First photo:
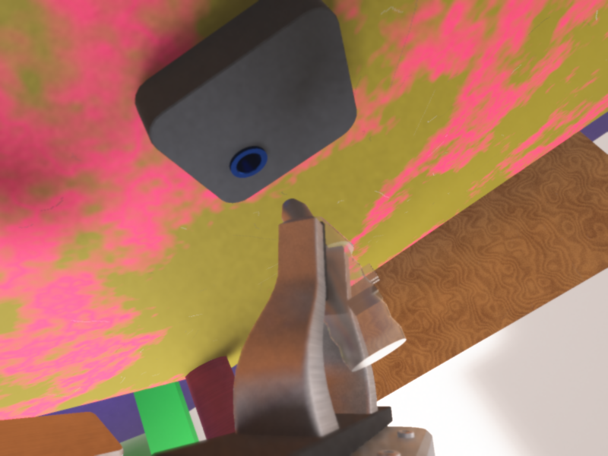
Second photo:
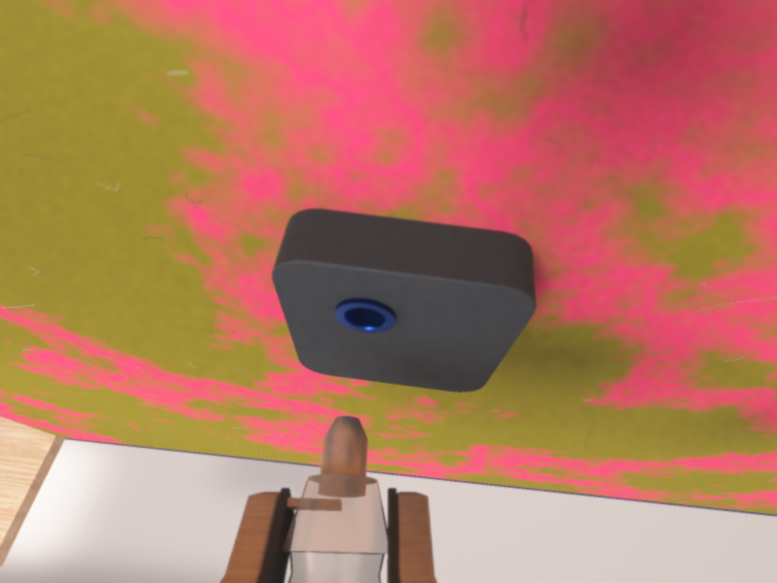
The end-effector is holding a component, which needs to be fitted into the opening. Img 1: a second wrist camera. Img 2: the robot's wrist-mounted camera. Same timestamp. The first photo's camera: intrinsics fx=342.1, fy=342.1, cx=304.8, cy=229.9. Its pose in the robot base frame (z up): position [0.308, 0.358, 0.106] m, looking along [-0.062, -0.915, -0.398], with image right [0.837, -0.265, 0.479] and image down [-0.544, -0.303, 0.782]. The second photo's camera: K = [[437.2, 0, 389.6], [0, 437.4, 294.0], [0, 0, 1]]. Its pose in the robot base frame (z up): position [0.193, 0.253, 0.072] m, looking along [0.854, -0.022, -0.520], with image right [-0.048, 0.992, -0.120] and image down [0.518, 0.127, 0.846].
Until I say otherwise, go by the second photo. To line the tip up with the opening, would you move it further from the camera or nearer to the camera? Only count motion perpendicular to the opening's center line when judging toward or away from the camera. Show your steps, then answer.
The second photo: tip at [347, 419], opening at [365, 319]
The first photo: tip at [289, 203], opening at [249, 163]
Let g be the gap along the axis, d the offset away from the second photo's camera, and s the offset to the right in the second photo
s ≈ -0.1 mm
In the second photo it looks 24.9 mm out along the axis: 0.89 g + 0.46 d = 24.9
In the first photo it looks 5.3 mm across the axis (right is positive): 1.0 d - 0.03 s = 5.3
Solving: g = 25.2 mm, d = 5.3 mm
=> nearer
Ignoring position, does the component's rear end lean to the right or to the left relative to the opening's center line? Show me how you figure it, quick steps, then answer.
Tip at [347, 419]
30 mm back along its center line: [336, 563]
If it were straight, that would be at [322, 562]
The difference has a component of 13.8 px to the right
At about 4.8 px/mm, that's 13.8 / 4.8 = 2.9 mm
Its rear end leans asin(2.9 / 30) = 6° that way, so its tip points to the left
=> right
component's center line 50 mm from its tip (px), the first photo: [357, 319]
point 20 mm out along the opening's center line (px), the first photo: [271, 200]
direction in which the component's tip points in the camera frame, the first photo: [-0.45, -0.75, 0.48]
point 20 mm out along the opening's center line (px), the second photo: [352, 391]
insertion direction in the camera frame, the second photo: [0.12, -0.85, 0.52]
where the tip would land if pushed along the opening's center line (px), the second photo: [363, 327]
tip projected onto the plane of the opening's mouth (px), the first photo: [260, 157]
